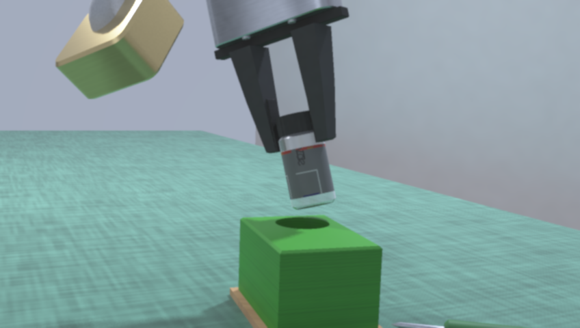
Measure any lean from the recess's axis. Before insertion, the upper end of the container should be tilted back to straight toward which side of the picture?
Right
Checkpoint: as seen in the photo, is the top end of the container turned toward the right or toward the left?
left
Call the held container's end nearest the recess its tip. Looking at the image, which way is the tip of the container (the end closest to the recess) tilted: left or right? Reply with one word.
right
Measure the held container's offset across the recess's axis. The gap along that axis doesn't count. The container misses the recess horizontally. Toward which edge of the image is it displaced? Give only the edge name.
right
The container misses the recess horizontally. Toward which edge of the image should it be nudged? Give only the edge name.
left
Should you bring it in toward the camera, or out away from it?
In toward the camera
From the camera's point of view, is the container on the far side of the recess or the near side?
The far side
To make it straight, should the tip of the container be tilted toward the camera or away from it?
The tip should be tilted 8° away from the camera.
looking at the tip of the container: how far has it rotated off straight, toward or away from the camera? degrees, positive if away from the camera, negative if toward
-8°
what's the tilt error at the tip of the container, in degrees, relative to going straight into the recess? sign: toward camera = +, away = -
+8°
